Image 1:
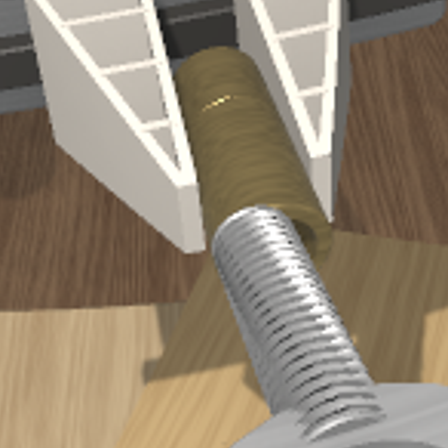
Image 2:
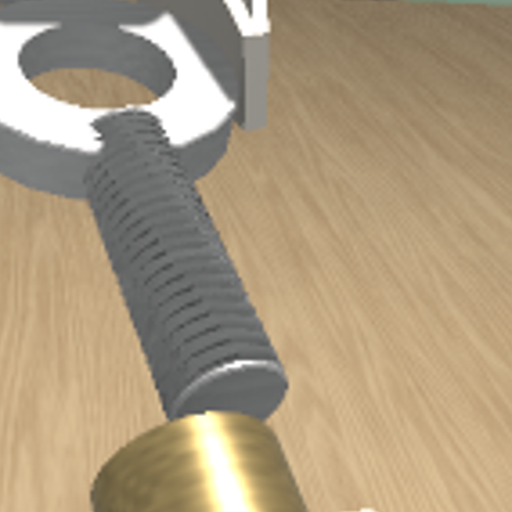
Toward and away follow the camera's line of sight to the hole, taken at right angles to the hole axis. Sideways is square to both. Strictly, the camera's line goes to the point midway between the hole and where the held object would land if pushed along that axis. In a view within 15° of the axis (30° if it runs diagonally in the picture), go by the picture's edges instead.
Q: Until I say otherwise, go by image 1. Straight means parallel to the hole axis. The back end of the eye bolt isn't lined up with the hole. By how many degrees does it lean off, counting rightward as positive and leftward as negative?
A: +4°

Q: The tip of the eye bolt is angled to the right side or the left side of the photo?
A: It is angled to the left side.

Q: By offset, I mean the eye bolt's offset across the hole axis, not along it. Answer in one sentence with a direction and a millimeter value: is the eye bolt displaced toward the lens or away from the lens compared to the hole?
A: It is displaced 5.6 mm toward the lens.

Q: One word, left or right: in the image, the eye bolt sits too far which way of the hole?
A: left

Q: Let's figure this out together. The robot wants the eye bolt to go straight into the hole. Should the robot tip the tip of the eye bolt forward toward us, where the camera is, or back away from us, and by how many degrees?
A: Forward toward us, 4 degrees.

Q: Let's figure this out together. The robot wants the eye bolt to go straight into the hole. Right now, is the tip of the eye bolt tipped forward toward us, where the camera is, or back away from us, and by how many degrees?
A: Back away from us, 4 degrees.
